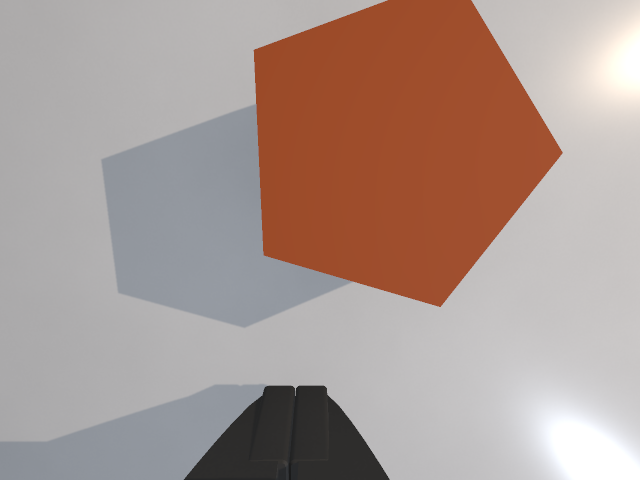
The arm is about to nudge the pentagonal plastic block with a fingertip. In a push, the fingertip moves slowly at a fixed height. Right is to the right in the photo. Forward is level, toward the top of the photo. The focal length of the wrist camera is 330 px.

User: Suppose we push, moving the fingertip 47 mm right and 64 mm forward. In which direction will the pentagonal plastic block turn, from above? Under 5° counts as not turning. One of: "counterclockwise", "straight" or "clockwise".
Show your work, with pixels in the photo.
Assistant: The push goes from (295, 405) to (455, 206).
In the photo, it goes mostly up.
The center of mass is at (377, 161).
The push's line passes right of the center of mass.
Pushing up, right of the center of mass, turns it counterclockwise.
Answer: counterclockwise
